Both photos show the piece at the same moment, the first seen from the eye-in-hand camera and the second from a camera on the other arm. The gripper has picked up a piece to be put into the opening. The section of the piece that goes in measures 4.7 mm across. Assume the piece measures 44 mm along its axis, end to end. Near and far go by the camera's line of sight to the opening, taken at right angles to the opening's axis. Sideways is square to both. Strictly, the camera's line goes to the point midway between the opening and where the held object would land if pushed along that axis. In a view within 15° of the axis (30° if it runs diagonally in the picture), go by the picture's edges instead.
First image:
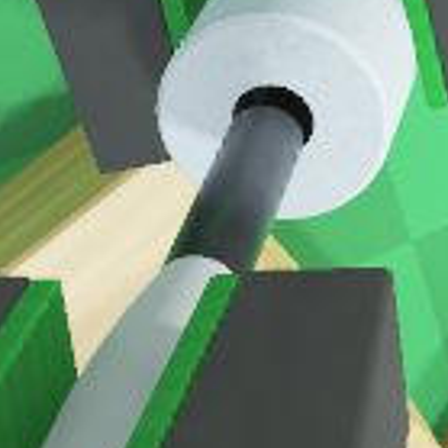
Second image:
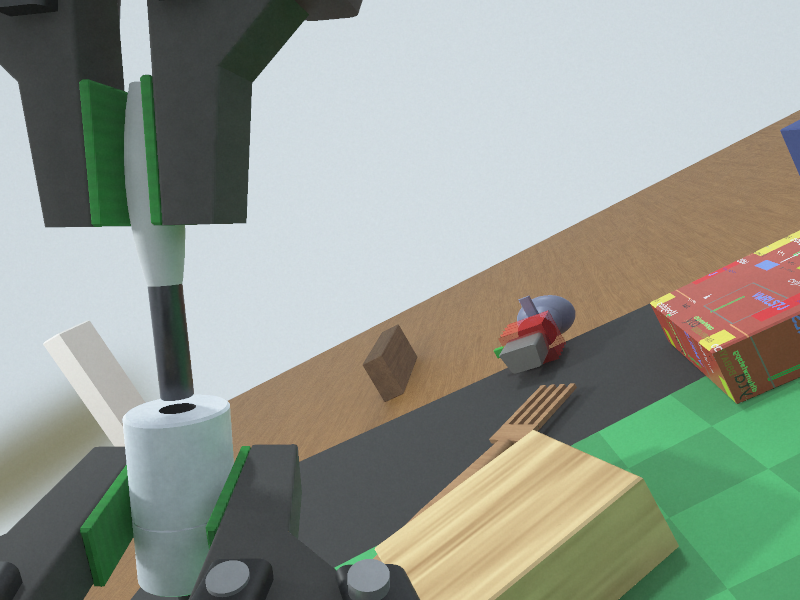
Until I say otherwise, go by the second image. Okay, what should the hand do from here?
It's lined up and straight, so push it straight in.
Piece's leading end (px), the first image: (266, 138)
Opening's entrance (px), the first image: (272, 121)
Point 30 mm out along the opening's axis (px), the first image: (115, 438)
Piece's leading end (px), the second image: (177, 396)
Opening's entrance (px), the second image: (177, 408)
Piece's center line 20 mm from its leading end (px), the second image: (162, 259)
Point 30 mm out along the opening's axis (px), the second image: (160, 199)
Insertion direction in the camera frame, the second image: [0.03, 0.99, 0.13]
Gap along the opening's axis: 2 mm
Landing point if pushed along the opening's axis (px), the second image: (178, 408)
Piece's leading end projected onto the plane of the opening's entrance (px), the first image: (273, 123)
